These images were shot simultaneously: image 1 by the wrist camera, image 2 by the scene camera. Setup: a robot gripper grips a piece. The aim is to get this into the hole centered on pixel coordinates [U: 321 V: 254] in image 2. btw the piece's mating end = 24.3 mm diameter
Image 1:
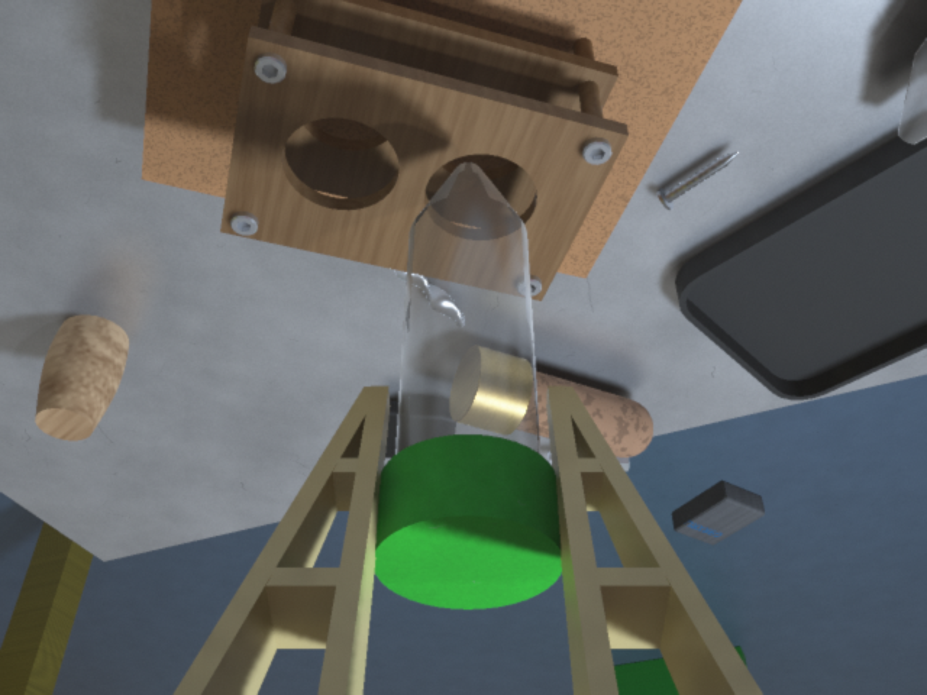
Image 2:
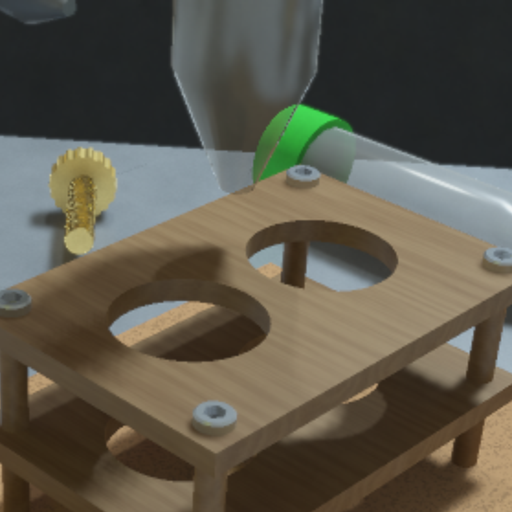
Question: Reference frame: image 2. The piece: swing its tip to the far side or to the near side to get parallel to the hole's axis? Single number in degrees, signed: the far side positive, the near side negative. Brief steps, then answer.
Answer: If it were straight, the piece would be seen about 65° from end-on
It's seen about 66° from end-on
Its back end leans 66 - 65 = 1° to the far side, so its tip points to the near side
So: 1

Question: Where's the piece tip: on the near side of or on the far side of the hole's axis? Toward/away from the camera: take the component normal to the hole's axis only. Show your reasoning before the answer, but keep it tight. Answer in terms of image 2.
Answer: Image 2: tip at (236, 186), hole at (321, 254)
Image 1: tip at (468, 173), hole at (480, 199)
Let g be the gap along the axis, d the offset away from image 2's camera, and s the offset to the right in image 2
s ≈ -15.9 mm
In image 2 it looks 10.3 mm out along the axis: 0.89 g + 0.46 d + 0.02 s = 10.3
In image 1 it looks -2.7 mm across the axis (right is positive): 0.93 d + 0.36 s = -2.7
Solving: g = 10.2 mm, d = 3.3 mm
So: Far side

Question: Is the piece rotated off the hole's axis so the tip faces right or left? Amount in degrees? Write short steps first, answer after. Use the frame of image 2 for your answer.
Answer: Tip at (236, 186)
30 mm back along its center line: (246, 18)
If it were straight, that would be at (248, 18)
The difference has a component of 1.8 px left
At about 6.09 px/mm, that's 1.8 / 6.09 = 0.3 mm
Its back end leans asin(0.3 / 30) = 1° that way, so its tip points right
So: 1° right
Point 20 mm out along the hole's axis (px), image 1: (480, 257)
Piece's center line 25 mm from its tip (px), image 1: (468, 251)
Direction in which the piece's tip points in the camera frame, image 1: [0.00, -0.74, 0.67]
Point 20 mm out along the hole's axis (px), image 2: (333, 148)
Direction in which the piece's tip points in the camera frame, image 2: [-0.02, 0.82, 0.57]
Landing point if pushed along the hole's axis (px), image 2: (232, 238)
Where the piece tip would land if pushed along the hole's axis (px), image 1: (468, 145)

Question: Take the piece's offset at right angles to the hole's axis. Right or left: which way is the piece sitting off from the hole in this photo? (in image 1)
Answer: left

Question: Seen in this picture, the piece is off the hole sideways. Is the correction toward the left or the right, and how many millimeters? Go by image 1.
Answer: Toward the right, 2.9 mm

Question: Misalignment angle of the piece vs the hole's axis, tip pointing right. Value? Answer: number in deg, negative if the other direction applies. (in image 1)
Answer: 0

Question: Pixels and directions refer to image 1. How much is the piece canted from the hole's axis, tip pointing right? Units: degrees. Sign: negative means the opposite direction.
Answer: 0

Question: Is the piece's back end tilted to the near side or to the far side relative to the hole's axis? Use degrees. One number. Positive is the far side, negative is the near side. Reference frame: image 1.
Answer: -1

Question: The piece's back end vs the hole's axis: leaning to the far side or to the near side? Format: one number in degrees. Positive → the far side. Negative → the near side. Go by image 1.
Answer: -1
